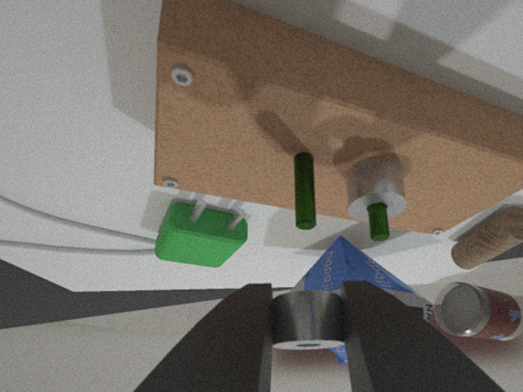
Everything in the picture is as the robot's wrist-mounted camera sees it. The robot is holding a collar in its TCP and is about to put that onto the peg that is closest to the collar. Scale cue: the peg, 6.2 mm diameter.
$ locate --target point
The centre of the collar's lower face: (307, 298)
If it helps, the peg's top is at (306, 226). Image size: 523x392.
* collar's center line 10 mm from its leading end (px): (308, 334)
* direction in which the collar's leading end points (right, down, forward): [-0.03, -0.95, 0.30]
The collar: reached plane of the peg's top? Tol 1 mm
no
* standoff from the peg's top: 2.15 cm
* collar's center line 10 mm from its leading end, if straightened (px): (308, 334)
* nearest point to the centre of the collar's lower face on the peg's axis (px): (308, 297)
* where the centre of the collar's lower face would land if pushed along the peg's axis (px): (304, 229)
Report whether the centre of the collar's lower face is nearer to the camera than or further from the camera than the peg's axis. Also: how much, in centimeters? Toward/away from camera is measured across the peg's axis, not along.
further, 0.19 cm
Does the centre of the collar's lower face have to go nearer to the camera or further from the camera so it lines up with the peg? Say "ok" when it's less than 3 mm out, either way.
ok
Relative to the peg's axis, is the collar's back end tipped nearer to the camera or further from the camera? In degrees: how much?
0°
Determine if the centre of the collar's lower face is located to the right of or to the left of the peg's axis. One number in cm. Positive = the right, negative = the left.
-0.05
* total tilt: 0°
